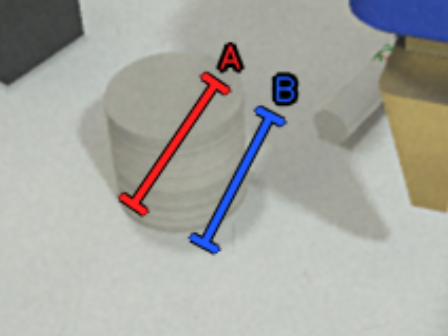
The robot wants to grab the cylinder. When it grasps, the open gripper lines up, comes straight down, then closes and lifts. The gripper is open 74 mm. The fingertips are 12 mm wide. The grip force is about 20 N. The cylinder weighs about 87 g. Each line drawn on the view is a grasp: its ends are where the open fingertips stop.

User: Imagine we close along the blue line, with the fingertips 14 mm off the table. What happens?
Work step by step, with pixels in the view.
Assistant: Open fingertips: (204, 243) and (270, 116)
Way in: clear.
The fingers overlap it by 33 mm from their tips.
They only catch its edge, so the first finger pushes it aside.
Answer: A finger catches its edge, and pushes it aside.
